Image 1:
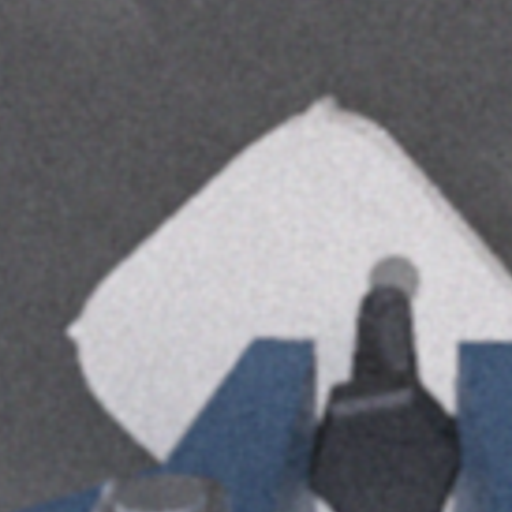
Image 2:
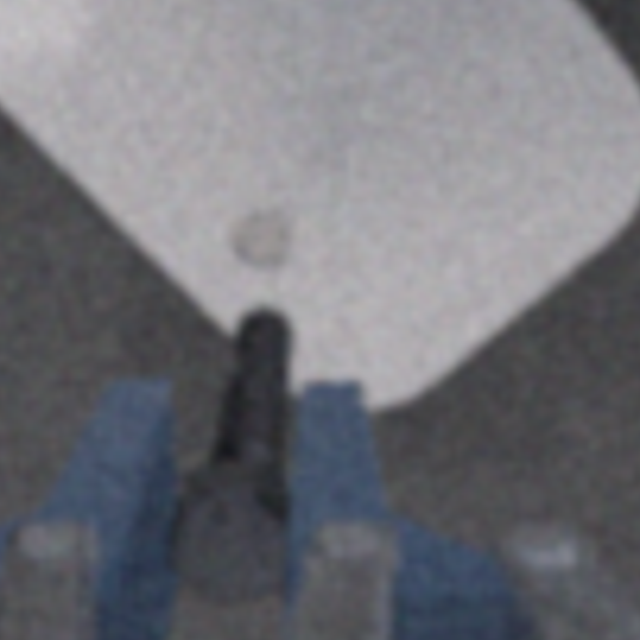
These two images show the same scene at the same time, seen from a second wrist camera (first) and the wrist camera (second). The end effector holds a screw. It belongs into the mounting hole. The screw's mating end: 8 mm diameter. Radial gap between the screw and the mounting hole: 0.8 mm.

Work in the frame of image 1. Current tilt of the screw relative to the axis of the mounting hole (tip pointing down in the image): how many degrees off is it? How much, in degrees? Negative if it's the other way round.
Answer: 1

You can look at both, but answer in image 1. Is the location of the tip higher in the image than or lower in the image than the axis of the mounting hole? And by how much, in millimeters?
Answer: 3 mm higher

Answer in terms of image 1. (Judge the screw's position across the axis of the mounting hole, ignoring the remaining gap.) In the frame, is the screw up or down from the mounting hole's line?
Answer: It's up from the line in the frame.
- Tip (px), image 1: (385, 310)
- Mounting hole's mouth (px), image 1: (394, 281)
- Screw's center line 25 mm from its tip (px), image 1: (385, 362)
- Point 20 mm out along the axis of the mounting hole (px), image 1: (395, 312)
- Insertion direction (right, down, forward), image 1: [0.00, -0.25, 0.97]
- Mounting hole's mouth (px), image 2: (264, 238)
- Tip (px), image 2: (264, 332)
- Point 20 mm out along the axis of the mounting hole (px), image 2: (256, 285)
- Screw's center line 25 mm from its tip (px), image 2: (252, 416)
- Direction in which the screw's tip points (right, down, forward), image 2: [0.00, -0.44, 0.90]
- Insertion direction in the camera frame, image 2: [0.00, -0.42, 0.91]

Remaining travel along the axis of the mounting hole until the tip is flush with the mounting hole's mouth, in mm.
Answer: Unclear from this far: roughly 17 to 34 mm. A closer look would help.
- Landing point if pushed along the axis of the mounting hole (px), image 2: (275, 258)
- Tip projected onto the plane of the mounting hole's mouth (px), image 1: (386, 264)

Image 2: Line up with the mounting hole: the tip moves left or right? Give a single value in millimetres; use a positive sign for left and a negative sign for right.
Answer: 2

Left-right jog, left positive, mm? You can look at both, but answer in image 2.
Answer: 2 mm

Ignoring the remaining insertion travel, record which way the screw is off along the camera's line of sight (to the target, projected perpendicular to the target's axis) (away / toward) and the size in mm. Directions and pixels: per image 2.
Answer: Away, 3 mm
